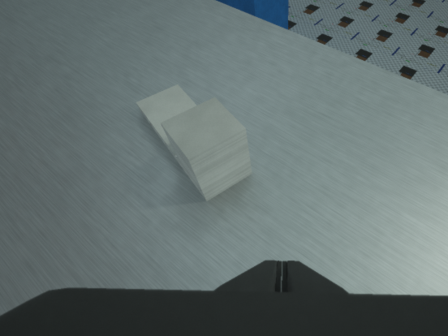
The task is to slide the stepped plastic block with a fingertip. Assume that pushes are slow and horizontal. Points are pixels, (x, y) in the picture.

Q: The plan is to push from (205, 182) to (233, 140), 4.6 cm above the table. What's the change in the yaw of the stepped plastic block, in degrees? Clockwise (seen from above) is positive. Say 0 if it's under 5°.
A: -10
